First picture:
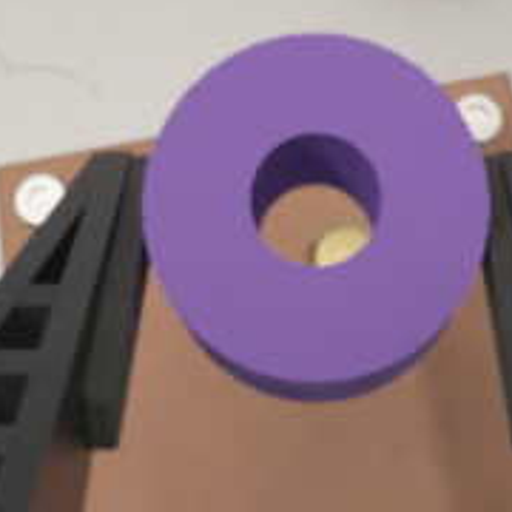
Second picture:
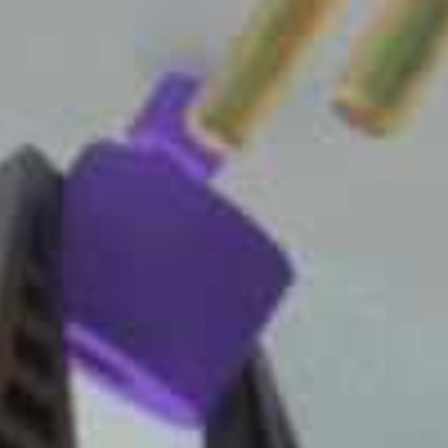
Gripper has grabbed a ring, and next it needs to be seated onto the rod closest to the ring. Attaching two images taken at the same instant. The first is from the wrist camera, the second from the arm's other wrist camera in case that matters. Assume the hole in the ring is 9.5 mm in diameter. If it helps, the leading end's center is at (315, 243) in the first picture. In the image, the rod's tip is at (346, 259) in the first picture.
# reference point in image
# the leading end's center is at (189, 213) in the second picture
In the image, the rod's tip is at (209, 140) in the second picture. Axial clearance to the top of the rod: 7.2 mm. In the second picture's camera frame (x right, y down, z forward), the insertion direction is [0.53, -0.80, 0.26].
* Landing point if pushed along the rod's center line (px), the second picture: (226, 155)
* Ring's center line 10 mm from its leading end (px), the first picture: (315, 219)

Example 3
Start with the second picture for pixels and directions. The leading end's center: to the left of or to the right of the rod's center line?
Right
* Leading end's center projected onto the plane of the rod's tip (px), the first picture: (315, 258)

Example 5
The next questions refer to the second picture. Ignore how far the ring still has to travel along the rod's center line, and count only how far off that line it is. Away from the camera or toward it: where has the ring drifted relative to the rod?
Away from it

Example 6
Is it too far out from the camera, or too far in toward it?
Too far out from the camera, 1.4 mm.
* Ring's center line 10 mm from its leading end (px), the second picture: (135, 296)

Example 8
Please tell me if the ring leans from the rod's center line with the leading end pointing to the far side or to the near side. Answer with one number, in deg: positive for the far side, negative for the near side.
0
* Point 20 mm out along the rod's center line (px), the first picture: (351, 212)
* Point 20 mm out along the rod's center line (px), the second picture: (101, 305)
